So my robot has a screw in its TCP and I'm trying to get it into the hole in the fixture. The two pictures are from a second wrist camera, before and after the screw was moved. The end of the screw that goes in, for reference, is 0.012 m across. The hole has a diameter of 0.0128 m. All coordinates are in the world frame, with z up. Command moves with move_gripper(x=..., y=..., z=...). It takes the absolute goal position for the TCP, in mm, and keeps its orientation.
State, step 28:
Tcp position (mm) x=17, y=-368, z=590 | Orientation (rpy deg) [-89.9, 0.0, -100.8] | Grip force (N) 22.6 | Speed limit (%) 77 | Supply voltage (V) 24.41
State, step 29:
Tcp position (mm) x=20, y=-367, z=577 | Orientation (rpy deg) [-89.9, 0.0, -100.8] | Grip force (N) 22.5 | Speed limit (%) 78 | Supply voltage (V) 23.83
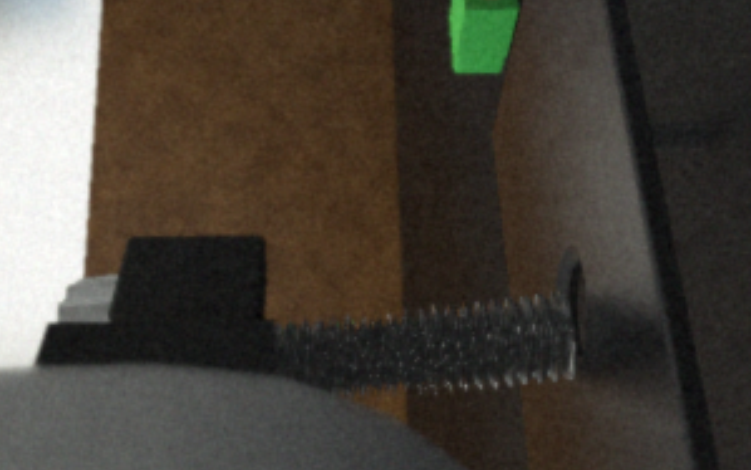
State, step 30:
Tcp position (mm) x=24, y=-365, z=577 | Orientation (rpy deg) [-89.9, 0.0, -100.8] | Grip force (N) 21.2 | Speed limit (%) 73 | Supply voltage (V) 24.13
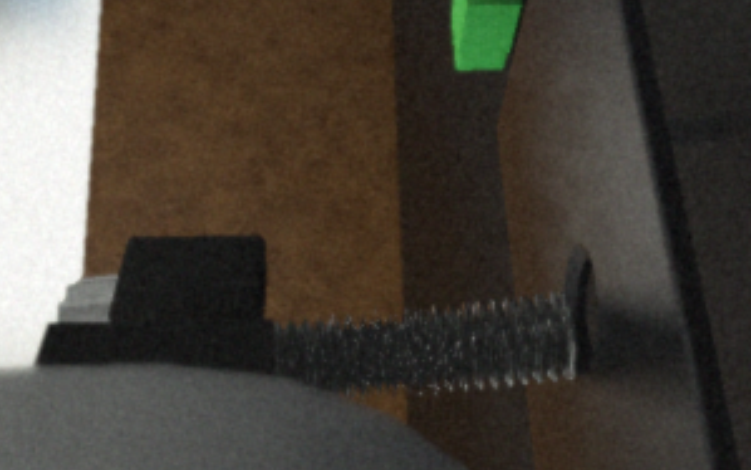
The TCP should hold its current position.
move_gripper(x=24, y=-365, z=577)

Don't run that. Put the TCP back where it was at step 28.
move_gripper(x=17, y=-368, z=590)

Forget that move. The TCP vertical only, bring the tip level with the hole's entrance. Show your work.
Now at x=24, y=-365, z=577
Move by x=0, y=0, z=-1
x: 24 + 0 = 24
y: -365 + 0 = -365
z: 577 - 1 = 576
Answer: move_gripper(x=24, y=-365, z=576)
